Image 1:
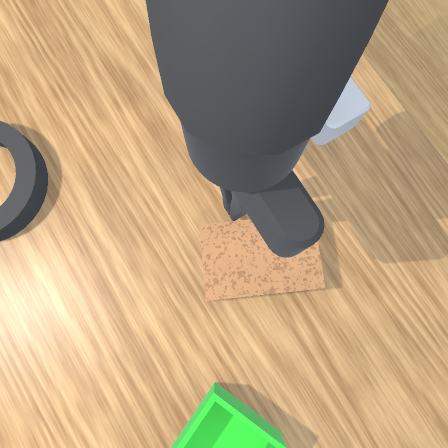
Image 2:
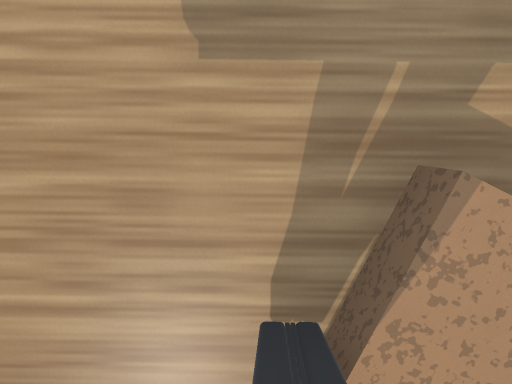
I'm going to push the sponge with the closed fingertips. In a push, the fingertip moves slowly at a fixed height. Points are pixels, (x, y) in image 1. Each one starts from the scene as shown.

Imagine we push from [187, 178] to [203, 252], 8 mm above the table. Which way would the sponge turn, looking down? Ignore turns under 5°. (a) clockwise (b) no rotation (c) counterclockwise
c

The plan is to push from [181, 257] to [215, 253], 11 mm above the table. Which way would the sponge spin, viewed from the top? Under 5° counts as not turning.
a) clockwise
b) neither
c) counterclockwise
b

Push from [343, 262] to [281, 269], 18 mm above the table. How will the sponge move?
It slides, and turns clockwise by about 10° (seen from above).

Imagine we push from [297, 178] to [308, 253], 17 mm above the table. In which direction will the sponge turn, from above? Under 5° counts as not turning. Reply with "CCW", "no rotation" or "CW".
CW

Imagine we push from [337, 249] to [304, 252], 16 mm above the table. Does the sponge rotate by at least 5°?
No

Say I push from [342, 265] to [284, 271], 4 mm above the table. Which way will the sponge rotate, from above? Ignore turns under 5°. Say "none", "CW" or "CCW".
CW

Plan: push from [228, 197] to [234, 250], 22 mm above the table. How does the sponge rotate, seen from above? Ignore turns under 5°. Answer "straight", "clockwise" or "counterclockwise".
counterclockwise

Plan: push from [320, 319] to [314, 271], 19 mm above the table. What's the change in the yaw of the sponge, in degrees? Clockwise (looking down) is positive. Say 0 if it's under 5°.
-18

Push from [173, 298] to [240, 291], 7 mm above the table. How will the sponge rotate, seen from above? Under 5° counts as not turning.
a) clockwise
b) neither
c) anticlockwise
c

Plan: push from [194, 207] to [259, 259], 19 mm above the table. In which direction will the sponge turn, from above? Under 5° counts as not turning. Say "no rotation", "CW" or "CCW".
CCW

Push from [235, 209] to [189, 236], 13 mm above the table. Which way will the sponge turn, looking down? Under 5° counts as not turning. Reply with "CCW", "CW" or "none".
CCW

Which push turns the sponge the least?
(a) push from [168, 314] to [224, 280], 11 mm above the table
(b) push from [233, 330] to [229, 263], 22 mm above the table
(a)
